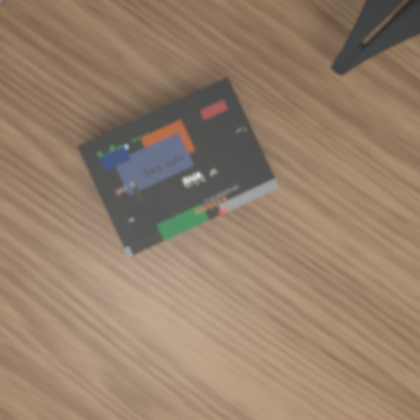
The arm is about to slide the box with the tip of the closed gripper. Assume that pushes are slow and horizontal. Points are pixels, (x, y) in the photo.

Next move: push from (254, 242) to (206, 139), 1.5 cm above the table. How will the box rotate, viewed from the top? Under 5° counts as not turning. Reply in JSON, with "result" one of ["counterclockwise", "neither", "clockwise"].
{"result": "counterclockwise"}
